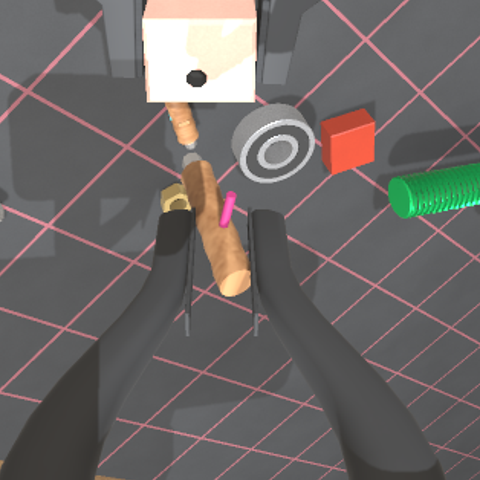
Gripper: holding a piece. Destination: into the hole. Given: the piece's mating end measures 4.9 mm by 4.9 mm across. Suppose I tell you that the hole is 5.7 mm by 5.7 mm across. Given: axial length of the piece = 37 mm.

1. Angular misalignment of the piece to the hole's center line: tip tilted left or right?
Left
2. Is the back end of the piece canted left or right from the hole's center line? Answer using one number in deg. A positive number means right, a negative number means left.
19
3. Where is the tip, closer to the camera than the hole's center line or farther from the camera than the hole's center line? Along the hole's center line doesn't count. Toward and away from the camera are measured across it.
Farther
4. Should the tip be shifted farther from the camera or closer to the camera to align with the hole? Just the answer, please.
Closer
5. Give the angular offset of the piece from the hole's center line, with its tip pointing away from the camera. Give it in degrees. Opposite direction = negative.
-8
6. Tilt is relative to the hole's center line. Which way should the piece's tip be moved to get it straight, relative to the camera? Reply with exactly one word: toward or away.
away
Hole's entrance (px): (196, 78)
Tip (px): (190, 158)
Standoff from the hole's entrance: 24 mm
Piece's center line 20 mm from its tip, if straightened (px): (186, 214)
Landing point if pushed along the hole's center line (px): (194, 106)
